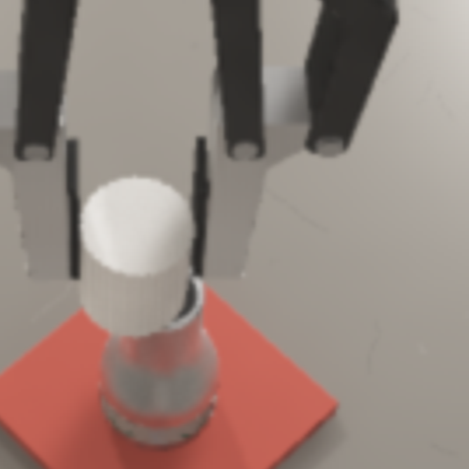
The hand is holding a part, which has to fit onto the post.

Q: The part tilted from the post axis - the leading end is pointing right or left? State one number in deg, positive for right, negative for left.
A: -2

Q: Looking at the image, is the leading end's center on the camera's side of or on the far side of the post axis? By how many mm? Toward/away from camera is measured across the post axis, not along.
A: Camera's side, 0.5 mm
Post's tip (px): [163, 293]
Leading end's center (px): [132, 289]
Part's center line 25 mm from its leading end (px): [137, 228]
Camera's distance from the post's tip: 33.8 cm
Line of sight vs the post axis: 30 deg
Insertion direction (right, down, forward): [-0.03, 0.54, 0.84]
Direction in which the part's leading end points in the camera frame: [-0.06, 0.52, 0.85]
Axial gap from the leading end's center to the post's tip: 1.9 mm
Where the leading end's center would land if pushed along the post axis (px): [132, 294]
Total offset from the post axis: 6.7 mm
